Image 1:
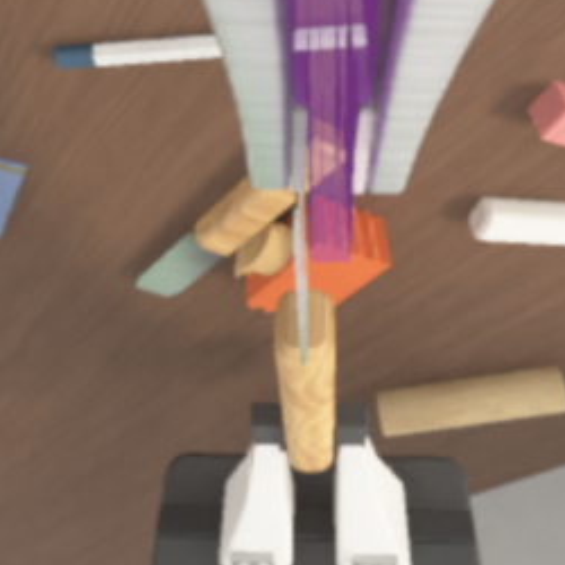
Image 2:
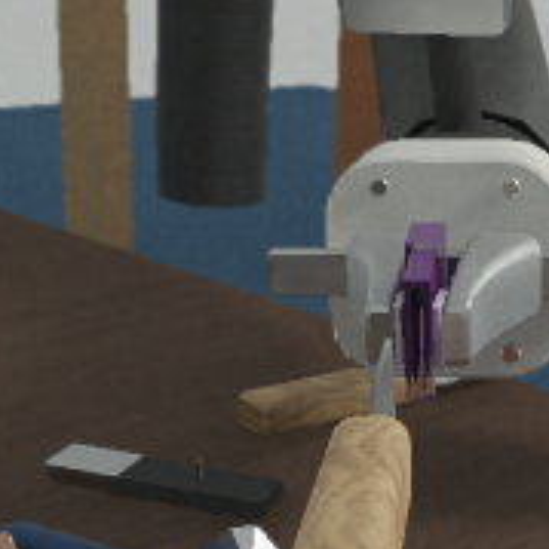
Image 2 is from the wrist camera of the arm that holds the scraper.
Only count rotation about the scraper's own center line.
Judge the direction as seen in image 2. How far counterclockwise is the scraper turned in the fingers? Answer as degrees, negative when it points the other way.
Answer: 0.0
